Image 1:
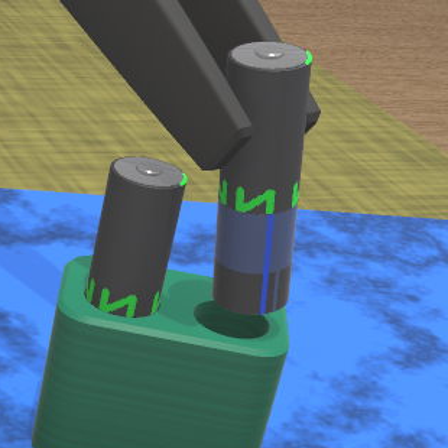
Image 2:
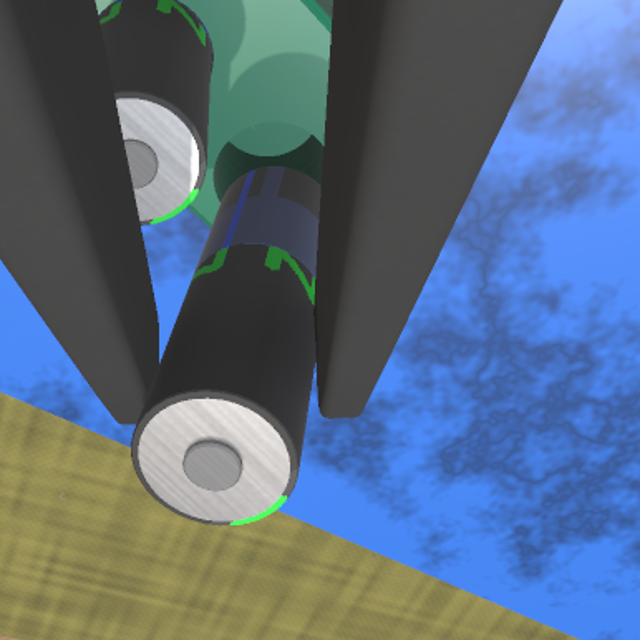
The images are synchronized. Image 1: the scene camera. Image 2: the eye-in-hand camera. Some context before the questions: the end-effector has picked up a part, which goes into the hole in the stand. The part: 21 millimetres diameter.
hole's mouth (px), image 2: [272, 177]
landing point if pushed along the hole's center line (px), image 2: [275, 196]

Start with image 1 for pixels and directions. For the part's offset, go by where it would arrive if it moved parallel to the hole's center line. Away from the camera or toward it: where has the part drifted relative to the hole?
Toward it
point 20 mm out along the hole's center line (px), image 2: [276, 233]
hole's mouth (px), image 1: [231, 319]

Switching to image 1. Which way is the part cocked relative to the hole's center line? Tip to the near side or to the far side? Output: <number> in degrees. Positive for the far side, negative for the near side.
4

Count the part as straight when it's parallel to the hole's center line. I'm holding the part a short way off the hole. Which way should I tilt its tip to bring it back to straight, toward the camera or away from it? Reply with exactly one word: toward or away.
toward
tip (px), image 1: [250, 296]
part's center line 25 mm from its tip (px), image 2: [259, 287]

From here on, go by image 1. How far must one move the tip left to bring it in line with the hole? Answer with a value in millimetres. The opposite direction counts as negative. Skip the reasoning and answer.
3.4

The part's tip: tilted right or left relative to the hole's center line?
right

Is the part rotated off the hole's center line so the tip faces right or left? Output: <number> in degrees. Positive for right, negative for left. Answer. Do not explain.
9
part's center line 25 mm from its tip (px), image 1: [256, 215]
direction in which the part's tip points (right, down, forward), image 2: [0.16, -0.53, 0.84]
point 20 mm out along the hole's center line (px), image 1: [247, 256]
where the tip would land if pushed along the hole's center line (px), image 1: [242, 325]
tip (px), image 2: [277, 220]

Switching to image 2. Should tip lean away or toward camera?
toward

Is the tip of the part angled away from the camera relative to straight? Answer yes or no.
yes
